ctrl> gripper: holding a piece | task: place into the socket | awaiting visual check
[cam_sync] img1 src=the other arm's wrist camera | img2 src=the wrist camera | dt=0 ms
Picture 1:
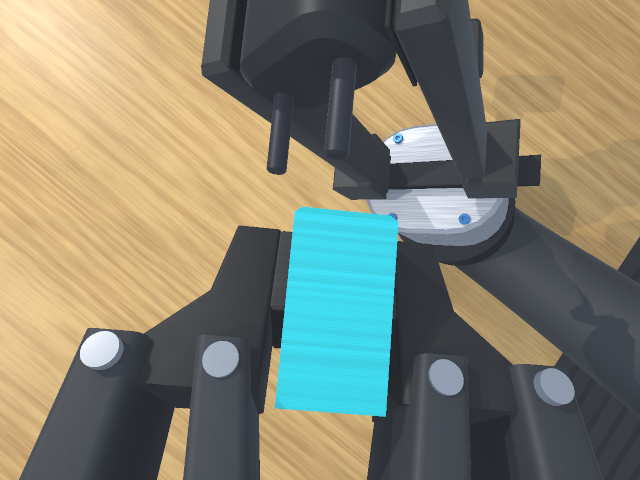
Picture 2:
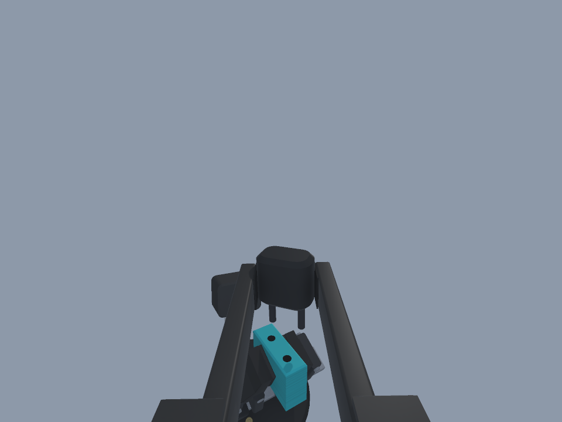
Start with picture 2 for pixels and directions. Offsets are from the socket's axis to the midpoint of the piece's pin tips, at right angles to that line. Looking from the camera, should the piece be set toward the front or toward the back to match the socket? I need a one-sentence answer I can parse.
It should be set toward the front.
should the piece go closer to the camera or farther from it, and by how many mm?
closer to the camera, 6.5 mm
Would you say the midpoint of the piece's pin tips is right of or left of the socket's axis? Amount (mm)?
Right, 5.0 mm
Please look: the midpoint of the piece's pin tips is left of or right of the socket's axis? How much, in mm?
Right, 5.0 mm
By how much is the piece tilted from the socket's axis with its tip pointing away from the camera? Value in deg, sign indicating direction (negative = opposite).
-2
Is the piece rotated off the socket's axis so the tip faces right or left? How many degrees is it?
Right, 1°
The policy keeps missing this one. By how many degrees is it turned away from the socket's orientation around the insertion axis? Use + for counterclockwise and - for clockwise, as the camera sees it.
37°
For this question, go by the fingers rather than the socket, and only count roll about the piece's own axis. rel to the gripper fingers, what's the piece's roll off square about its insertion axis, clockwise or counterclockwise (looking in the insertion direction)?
clockwise
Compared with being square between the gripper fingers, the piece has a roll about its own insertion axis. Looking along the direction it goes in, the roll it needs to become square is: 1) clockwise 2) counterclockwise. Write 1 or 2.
2
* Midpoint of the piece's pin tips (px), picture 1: (303, 165)
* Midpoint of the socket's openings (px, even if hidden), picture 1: (334, 232)
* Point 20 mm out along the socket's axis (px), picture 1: (343, 137)
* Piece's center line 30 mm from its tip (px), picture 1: (317, 21)
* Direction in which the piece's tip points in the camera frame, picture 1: [-0.09, 0.99, -0.09]
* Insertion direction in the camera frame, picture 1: [-0.09, 0.99, -0.12]
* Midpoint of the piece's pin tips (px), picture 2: (286, 324)
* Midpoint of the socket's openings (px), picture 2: (278, 347)
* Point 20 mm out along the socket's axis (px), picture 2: (278, 320)
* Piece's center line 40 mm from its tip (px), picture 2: (285, 266)
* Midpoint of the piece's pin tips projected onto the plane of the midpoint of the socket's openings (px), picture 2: (286, 340)
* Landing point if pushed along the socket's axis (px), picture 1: (297, 226)
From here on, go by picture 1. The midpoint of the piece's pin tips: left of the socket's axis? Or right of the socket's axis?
Left
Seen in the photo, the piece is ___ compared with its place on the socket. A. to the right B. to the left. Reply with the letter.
B
